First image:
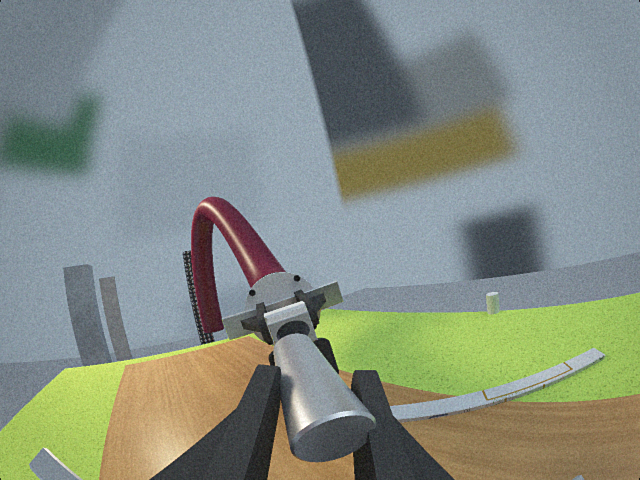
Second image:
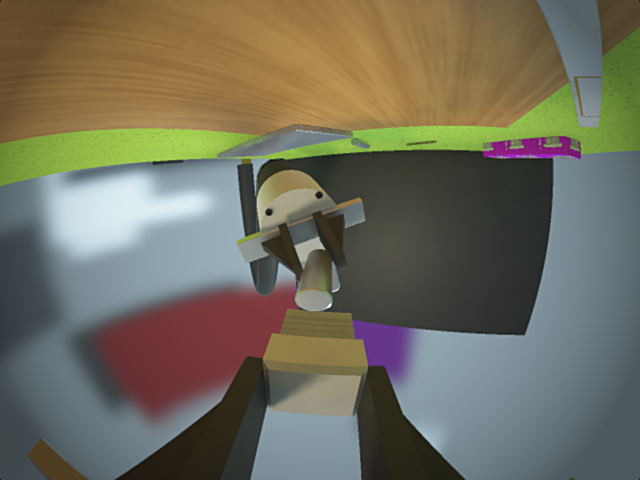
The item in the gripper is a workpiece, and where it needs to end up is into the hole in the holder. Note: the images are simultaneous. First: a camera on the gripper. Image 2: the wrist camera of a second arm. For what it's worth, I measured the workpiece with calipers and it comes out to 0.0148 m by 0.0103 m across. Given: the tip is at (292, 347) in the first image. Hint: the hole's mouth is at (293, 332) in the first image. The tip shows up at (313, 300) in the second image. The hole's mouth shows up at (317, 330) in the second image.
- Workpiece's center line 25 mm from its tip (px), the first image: (303, 371)
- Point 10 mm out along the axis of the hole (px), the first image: (295, 338)
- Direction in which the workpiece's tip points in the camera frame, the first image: [-0.22, 0.14, 0.97]
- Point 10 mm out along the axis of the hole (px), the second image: (319, 314)
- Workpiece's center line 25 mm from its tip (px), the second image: (317, 276)
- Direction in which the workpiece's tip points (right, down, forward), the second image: [-0.04, 0.23, -0.97]
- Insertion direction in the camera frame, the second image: [-0.03, 0.23, -0.97]
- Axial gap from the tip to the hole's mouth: 20.8 mm
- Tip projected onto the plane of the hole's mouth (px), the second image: (309, 330)
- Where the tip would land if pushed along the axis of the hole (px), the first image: (287, 334)
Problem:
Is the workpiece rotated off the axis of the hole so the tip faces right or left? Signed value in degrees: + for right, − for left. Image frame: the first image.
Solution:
-0.7
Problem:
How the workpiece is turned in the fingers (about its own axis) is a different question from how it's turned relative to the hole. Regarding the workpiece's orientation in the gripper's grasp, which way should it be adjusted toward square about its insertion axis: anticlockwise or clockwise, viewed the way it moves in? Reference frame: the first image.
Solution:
Clockwise
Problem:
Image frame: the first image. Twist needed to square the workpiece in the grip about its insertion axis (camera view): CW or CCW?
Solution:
CW
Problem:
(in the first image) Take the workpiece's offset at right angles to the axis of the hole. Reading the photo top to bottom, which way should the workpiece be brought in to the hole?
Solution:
Toward the top
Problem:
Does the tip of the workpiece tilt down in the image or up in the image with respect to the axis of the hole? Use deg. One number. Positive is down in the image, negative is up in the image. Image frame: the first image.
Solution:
0.1
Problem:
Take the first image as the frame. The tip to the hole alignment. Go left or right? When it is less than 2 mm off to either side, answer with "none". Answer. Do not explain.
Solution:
Right
